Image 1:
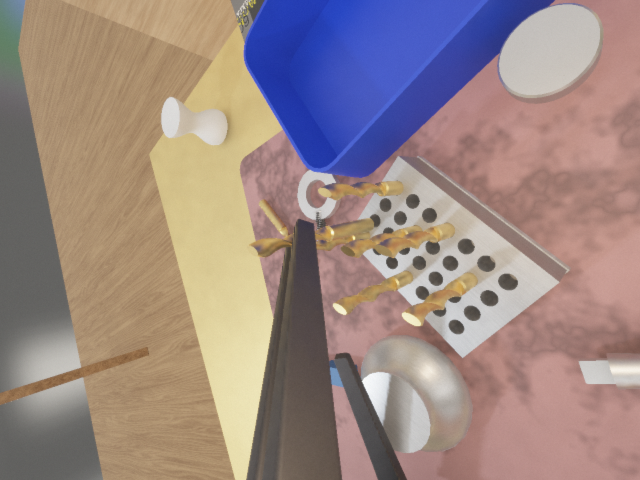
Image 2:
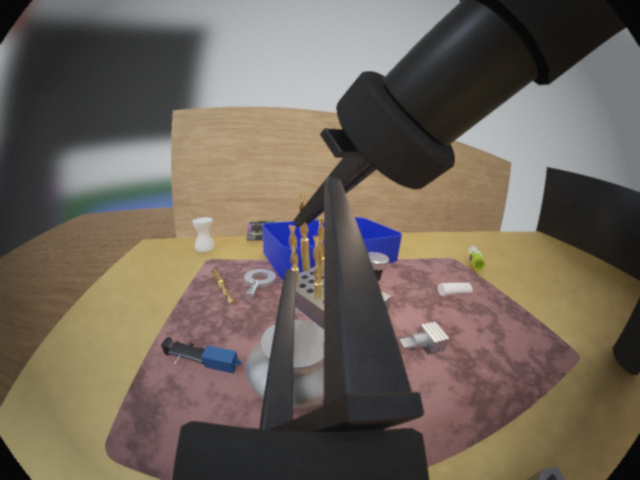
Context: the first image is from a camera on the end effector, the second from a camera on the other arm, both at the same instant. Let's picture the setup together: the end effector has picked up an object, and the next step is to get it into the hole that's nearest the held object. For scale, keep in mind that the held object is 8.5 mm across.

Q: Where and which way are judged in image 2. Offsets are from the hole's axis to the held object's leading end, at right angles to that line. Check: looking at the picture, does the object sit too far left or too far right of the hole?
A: Too far right

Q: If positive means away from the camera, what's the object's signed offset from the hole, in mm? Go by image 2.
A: -1.8 mm

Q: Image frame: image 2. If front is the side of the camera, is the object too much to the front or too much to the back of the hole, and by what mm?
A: Too much to the front, 1.8 mm.

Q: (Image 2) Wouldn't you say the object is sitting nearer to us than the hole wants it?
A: Yes
